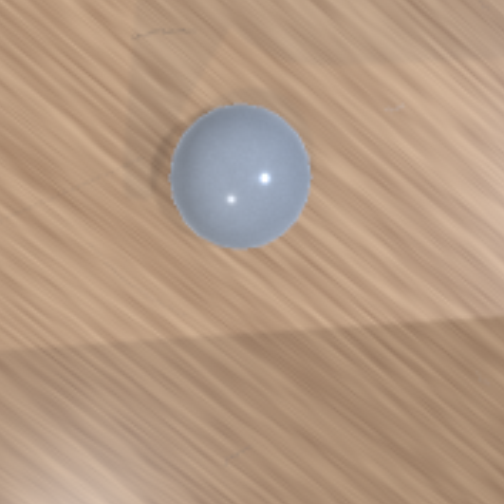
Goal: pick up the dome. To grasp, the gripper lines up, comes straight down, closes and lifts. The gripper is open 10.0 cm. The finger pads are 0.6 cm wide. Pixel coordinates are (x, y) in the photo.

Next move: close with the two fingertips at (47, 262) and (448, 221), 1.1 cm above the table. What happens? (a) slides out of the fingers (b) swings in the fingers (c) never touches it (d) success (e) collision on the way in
a
